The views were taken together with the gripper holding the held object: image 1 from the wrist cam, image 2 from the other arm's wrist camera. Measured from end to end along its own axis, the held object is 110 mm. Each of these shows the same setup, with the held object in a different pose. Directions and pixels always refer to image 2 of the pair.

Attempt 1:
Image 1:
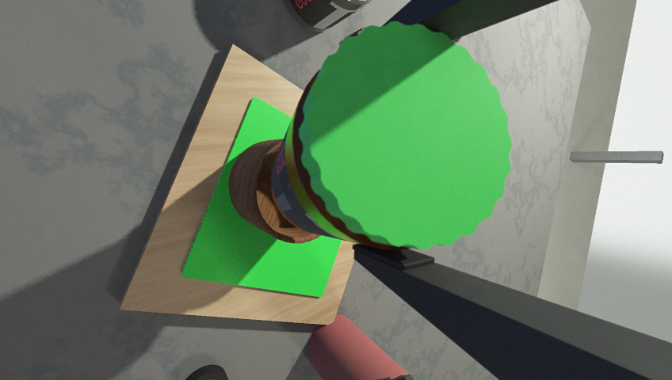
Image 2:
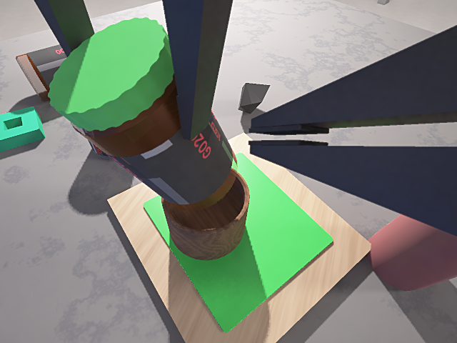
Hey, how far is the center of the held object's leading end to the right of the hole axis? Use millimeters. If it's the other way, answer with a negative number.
-4.6
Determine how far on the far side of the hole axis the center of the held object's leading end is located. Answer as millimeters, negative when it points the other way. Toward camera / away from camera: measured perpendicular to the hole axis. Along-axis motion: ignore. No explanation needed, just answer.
6.0
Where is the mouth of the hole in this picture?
(206, 193)

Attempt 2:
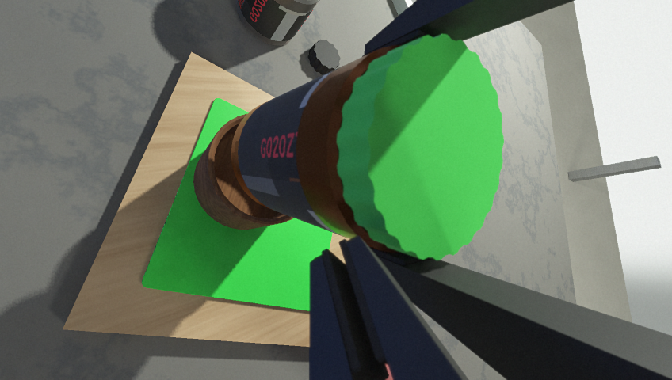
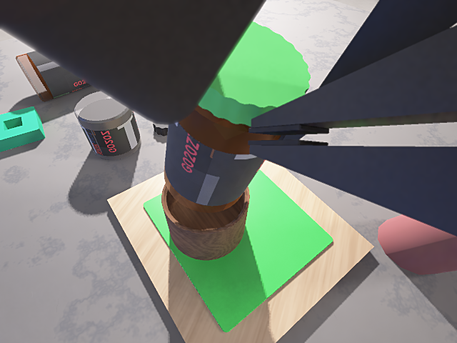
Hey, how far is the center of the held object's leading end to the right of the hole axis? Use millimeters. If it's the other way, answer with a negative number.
0.4
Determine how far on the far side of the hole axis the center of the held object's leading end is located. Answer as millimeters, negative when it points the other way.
3.8
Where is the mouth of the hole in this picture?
(206, 193)

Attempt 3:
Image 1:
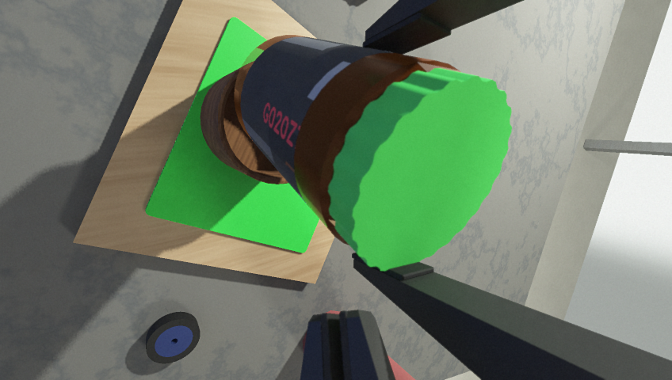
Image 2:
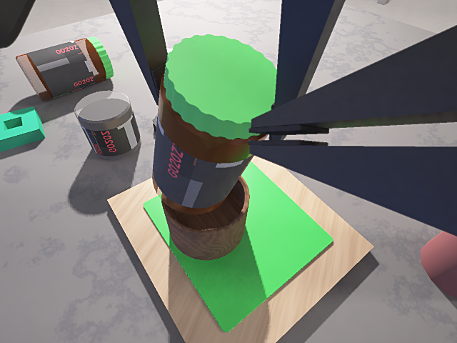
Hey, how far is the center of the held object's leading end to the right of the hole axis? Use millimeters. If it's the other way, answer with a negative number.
-10.4
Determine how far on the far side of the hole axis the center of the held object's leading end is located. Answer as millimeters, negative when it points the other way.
10.1
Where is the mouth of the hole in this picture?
(206, 193)

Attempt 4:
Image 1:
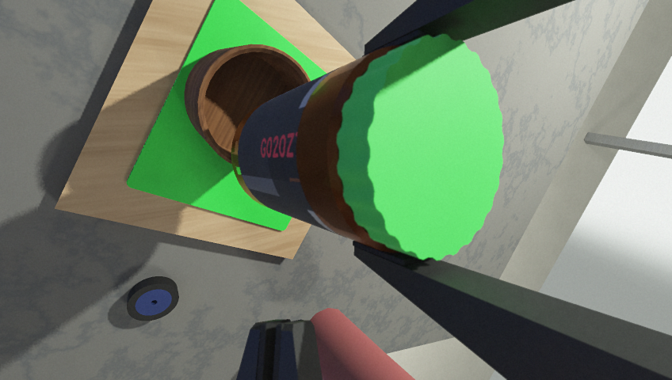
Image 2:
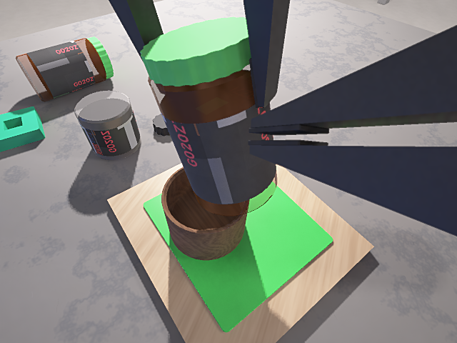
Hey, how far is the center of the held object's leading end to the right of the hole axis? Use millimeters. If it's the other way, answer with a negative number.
24.1
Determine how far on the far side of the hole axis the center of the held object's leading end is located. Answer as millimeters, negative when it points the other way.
-3.4
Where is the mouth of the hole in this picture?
(206, 193)
